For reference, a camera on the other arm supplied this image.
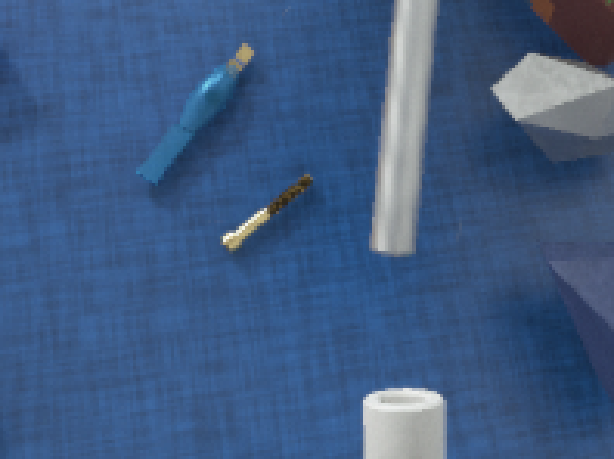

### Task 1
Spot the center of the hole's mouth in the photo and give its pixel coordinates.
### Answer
[403, 397]

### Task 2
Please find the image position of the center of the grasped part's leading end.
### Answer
[392, 254]

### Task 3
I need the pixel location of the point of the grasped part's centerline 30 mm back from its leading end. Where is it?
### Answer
[415, 15]

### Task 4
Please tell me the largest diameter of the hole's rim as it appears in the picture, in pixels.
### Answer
48 px

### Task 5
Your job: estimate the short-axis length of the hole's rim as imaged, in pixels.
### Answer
12 px

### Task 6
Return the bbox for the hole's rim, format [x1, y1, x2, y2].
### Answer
[379, 391, 427, 403]

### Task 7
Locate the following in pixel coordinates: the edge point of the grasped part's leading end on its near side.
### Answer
[391, 256]

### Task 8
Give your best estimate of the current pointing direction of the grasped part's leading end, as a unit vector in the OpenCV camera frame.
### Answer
[-0.10, 0.99, 0.07]

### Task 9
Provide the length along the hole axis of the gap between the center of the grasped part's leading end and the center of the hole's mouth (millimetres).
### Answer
18 mm

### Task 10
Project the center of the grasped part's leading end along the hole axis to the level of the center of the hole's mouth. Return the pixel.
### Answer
[393, 397]

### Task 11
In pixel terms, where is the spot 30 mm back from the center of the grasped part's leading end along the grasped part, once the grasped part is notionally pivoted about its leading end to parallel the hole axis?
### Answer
[389, 13]

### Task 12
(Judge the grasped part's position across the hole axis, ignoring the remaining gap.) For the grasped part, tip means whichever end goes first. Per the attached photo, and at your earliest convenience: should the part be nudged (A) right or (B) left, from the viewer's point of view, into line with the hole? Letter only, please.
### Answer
A

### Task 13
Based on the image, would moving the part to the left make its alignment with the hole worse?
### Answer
Yes

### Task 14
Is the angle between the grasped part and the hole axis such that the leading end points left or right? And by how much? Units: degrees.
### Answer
left, 6.0°

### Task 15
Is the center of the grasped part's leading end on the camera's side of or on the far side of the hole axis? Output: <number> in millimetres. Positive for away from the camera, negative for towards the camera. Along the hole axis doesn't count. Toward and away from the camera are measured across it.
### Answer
0
